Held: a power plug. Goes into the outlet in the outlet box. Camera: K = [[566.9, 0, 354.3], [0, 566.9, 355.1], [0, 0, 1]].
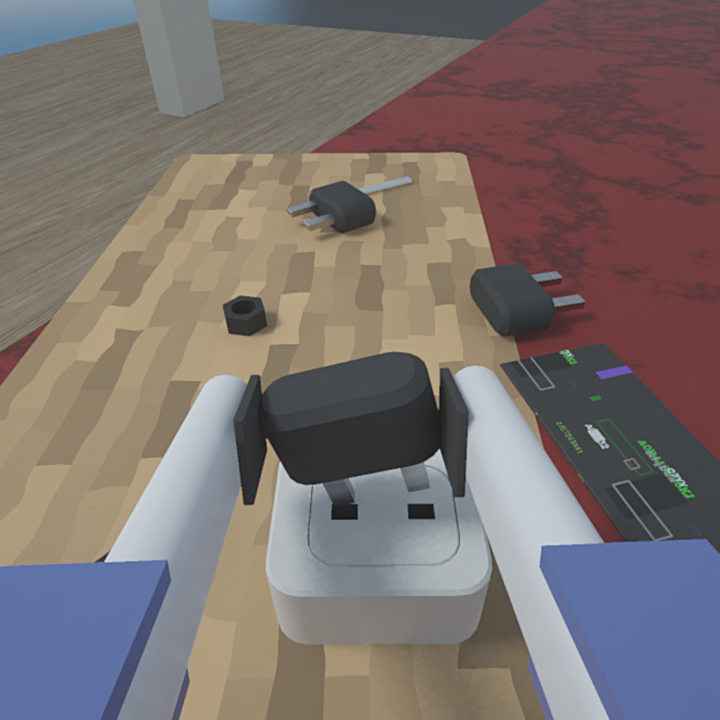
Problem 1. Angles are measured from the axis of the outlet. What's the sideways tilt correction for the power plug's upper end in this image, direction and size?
Right, 14°
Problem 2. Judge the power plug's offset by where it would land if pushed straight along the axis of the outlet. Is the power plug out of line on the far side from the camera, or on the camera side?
On the far side from the camera, 4.0 mm.
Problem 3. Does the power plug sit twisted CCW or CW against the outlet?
It sits twisted 2° CCW.
